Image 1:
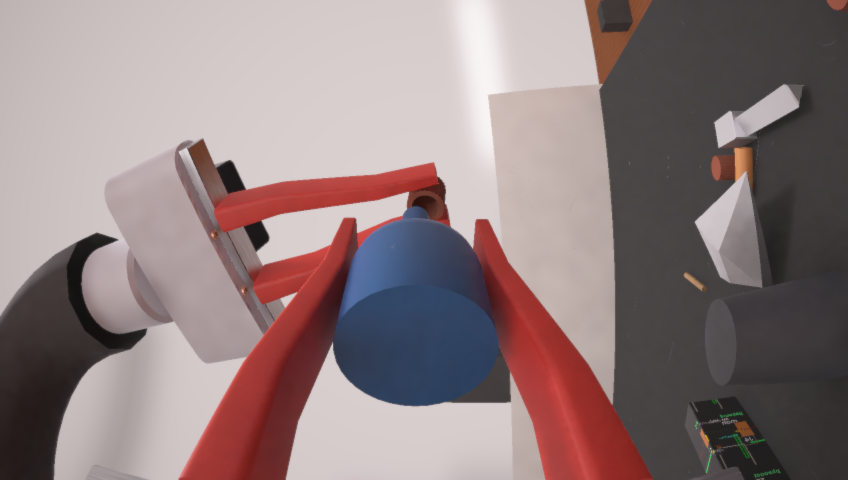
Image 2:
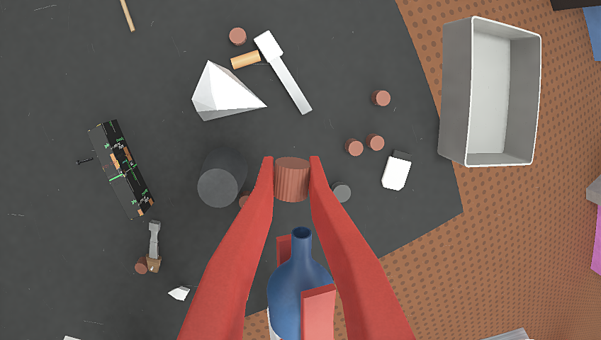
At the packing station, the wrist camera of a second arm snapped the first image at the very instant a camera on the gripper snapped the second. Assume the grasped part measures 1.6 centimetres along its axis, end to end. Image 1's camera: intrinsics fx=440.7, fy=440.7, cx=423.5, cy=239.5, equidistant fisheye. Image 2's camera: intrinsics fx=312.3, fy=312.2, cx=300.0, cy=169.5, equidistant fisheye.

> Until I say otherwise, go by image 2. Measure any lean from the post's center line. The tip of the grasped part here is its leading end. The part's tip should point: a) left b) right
b
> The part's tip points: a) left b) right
a
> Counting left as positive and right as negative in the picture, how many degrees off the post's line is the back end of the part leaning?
-6°
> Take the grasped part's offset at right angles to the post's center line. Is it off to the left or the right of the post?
left
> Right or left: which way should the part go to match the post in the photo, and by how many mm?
Right, 5.9 mm
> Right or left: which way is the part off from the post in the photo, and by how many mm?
Left, 5.9 mm
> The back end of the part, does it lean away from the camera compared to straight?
Yes
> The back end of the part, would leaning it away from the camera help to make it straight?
No
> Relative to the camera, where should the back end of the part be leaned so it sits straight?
Toward the camera
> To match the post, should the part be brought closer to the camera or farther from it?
Closer
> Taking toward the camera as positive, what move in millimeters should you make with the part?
2.8 mm
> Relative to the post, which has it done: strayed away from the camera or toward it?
away
